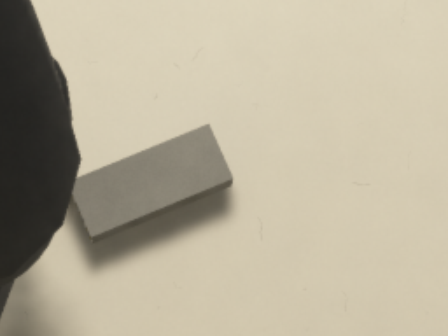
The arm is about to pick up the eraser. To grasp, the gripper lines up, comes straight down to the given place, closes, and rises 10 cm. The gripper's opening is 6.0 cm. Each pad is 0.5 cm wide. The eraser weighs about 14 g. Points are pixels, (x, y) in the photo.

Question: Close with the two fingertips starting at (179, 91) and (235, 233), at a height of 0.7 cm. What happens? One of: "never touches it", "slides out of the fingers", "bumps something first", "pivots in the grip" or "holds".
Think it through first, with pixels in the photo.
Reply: Way in: clear.
The fingers overlap it by 0.6 cm from their tips.
Width at the pads: 2.2 cm
Once gripped, the pads press on it head-on.
Weight: about 14 g
Center of mass: (150, 183), 2.3 cm horizontally from the middle of where it's gripped
The pads can hold that.
Answer: holds
